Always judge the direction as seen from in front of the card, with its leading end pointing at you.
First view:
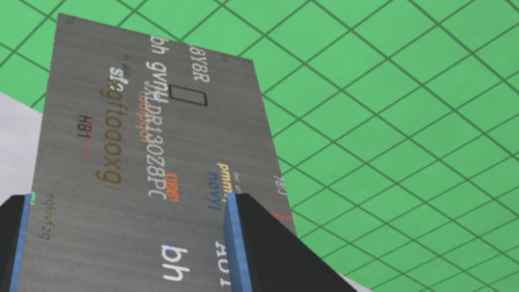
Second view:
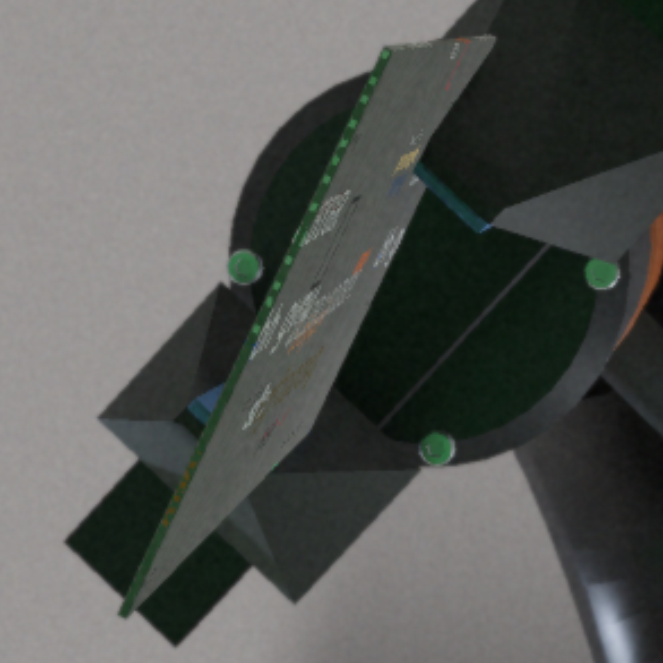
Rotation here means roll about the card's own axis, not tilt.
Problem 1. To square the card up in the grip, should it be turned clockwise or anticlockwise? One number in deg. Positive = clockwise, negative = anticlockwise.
+17
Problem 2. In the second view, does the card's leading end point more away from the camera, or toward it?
Toward
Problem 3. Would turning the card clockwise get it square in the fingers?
Yes
